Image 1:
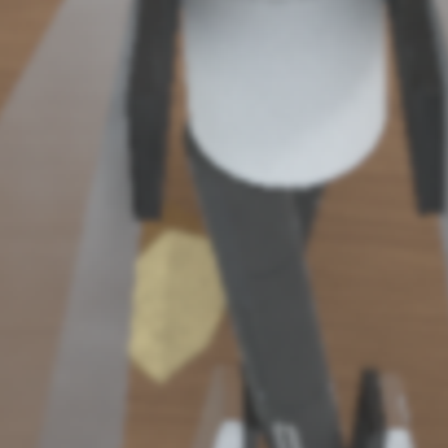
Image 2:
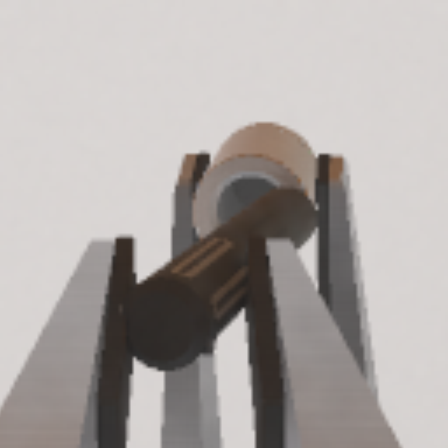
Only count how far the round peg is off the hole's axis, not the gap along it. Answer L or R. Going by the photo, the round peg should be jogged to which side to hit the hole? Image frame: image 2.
L
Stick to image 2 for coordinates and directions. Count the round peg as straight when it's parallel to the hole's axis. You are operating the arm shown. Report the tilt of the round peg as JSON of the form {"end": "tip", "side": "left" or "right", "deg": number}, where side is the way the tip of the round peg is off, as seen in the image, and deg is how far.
{"end": "tip", "side": "right", "deg": 5.9}
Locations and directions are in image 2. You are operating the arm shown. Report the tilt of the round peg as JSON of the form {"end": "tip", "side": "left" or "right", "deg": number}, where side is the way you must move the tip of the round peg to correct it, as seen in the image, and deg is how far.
{"end": "tip", "side": "left", "deg": 5.9}
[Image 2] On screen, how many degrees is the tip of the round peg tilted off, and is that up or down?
5.3°, down
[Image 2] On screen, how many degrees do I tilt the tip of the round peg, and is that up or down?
5.3°, up
